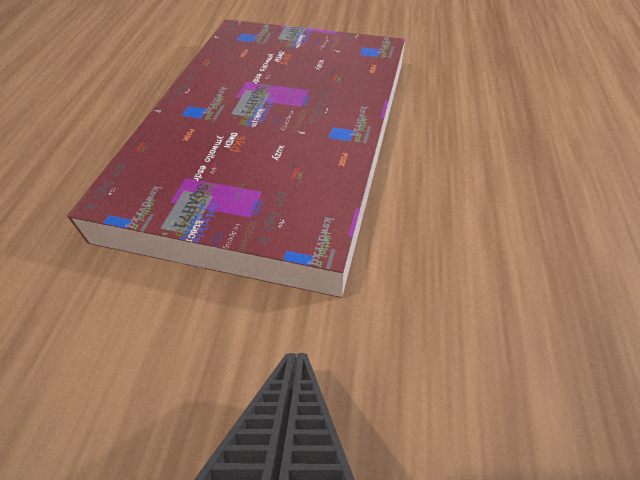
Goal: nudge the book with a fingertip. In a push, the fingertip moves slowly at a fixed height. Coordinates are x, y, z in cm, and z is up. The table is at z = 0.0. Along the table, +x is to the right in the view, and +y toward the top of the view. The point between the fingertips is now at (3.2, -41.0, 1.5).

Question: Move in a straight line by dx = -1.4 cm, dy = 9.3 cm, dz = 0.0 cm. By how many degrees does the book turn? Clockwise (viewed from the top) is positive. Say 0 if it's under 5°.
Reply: 0

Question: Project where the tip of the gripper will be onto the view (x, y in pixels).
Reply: (274, 180)

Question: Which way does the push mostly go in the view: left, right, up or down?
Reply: up

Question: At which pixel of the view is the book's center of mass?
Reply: (269, 125)

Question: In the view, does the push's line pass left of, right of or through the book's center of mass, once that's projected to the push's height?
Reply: Through it

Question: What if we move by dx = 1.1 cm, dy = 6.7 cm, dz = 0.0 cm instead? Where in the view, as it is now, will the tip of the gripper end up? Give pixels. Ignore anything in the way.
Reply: (328, 223)
